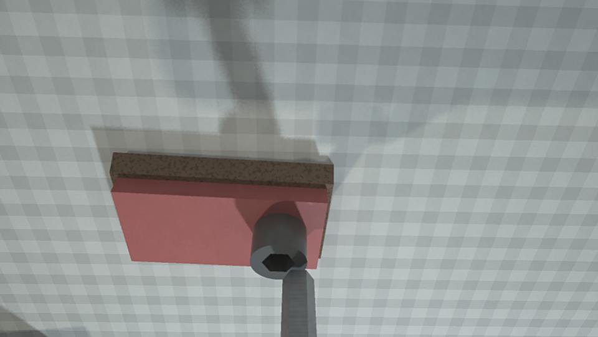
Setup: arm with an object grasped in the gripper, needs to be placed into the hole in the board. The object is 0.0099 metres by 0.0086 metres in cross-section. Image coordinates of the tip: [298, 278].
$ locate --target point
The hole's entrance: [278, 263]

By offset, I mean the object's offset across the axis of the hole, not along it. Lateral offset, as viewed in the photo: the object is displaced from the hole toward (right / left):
Right

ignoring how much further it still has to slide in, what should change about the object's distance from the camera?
make it closer

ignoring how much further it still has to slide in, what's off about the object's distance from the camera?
it's too far

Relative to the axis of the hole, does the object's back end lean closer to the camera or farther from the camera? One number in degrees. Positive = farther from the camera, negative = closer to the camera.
-10

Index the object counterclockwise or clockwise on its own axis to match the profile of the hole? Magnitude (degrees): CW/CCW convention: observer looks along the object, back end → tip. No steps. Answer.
Clockwise, 4°

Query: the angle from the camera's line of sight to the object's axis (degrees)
46°

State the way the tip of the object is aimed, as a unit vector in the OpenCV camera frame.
[-0.01, -0.53, 0.85]

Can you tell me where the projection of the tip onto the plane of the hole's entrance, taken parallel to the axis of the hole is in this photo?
[298, 268]

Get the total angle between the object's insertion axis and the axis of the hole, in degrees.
10°
